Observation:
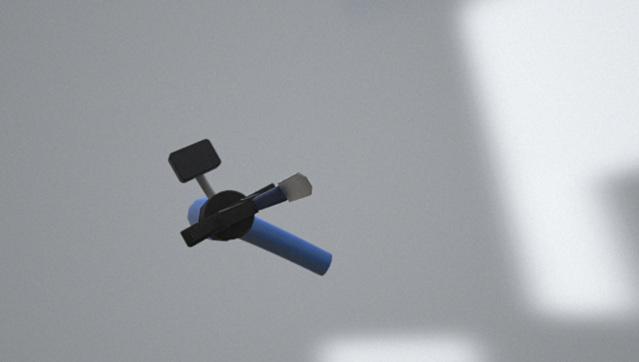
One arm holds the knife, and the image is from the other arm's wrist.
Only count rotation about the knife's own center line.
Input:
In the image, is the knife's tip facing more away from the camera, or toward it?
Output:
toward
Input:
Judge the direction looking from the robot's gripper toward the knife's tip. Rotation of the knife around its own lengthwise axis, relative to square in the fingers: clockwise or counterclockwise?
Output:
clockwise
